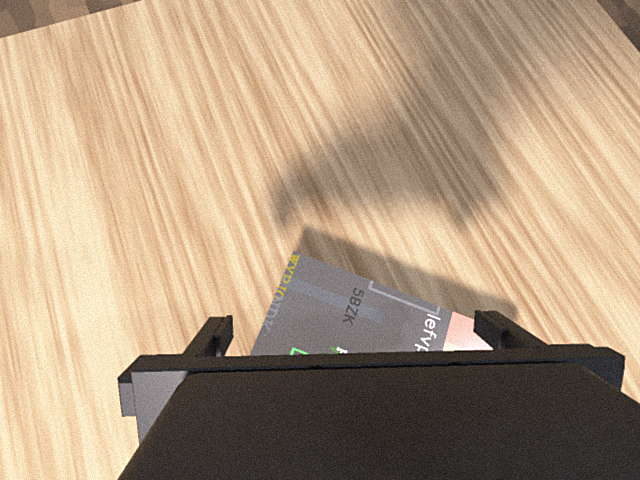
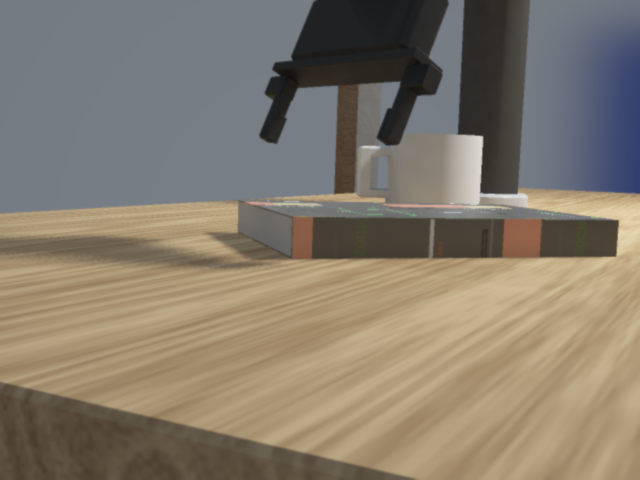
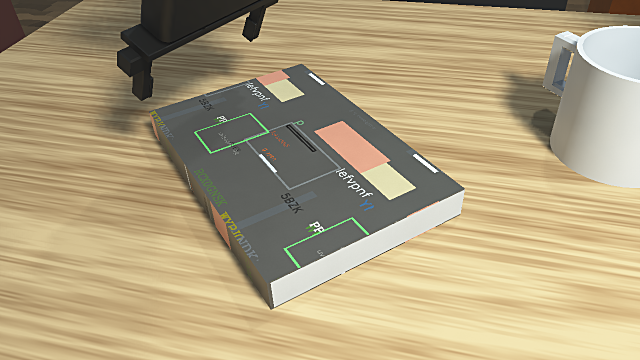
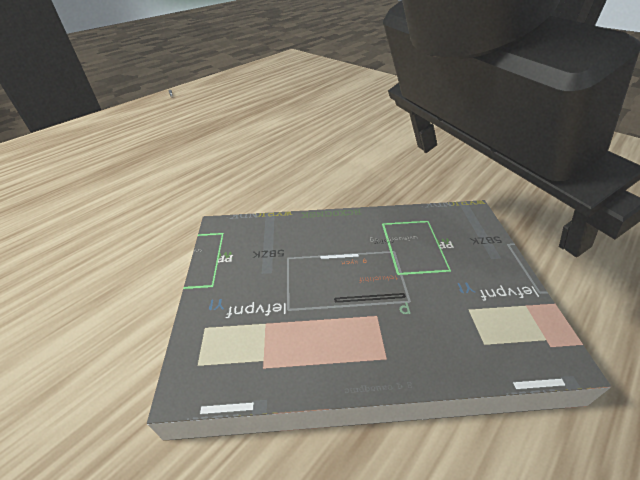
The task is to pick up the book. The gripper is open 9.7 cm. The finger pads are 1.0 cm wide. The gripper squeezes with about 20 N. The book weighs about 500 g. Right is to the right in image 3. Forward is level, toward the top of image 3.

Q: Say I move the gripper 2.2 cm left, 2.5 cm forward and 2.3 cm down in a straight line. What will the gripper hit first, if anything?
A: Nothing
